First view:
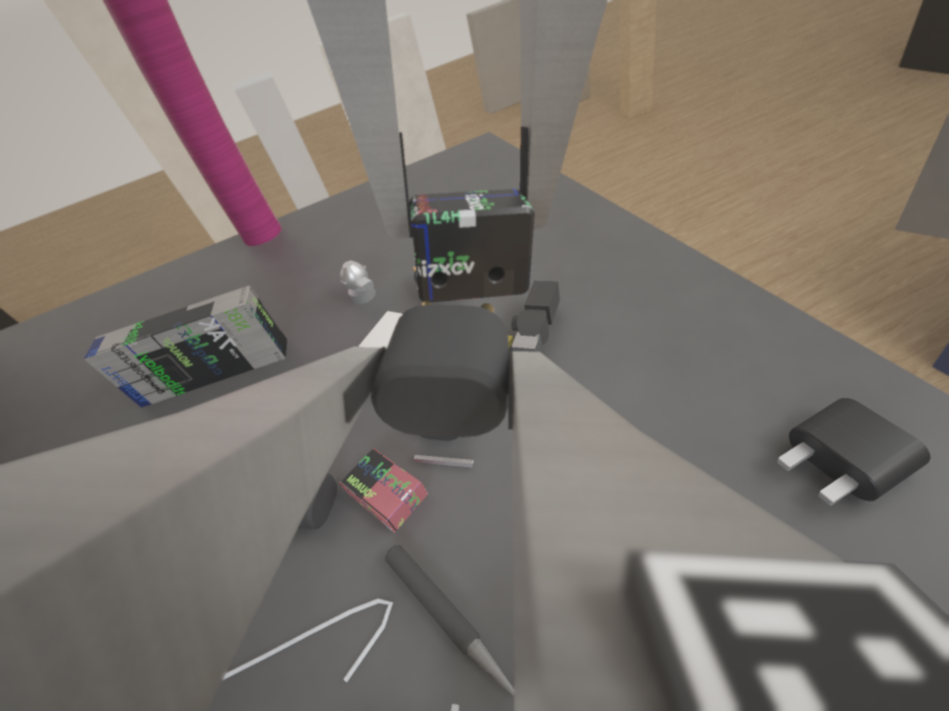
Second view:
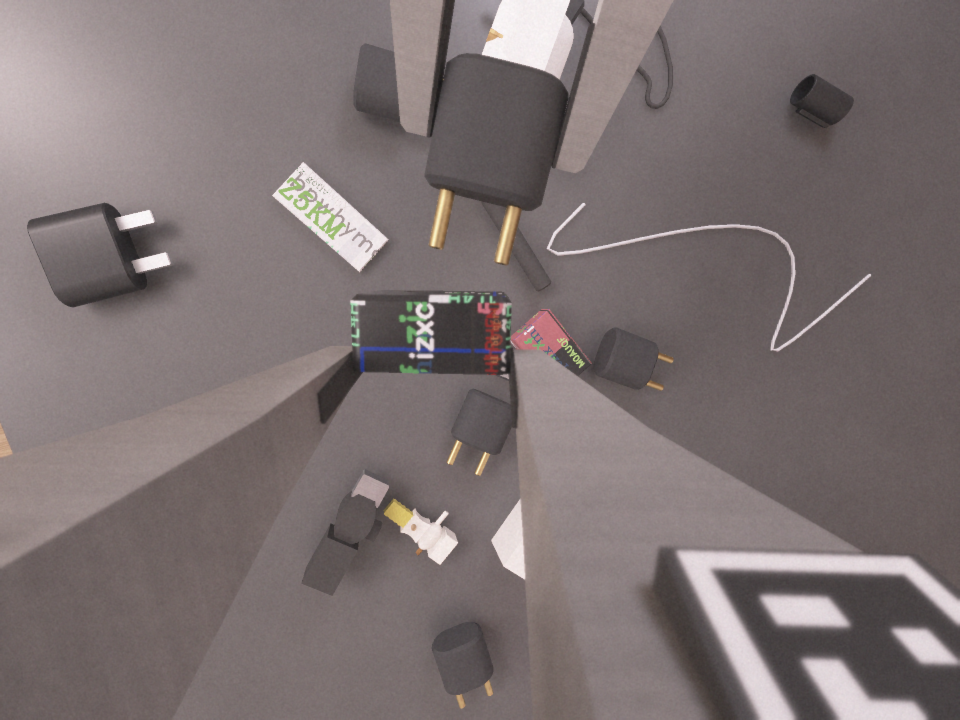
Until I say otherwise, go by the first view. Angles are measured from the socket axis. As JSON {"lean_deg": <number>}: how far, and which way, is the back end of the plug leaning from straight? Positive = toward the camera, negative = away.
{"lean_deg": 4}

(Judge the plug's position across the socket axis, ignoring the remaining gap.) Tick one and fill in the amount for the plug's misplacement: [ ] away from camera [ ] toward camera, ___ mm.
Away from camera, 4.1 mm

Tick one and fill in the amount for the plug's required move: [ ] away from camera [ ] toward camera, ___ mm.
Toward camera, 4.1 mm

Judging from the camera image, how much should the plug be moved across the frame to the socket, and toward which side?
6.0 mm toward the right

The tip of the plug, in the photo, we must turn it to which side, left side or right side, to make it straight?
left

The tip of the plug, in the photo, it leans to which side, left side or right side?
right
